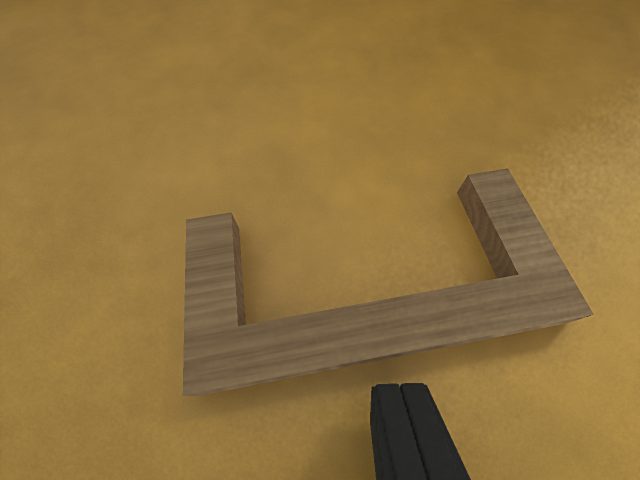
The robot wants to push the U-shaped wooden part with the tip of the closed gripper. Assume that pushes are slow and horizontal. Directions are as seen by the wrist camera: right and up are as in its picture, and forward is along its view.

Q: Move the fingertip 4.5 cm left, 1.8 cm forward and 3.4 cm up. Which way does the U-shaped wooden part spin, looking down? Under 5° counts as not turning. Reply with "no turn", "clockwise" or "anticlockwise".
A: clockwise
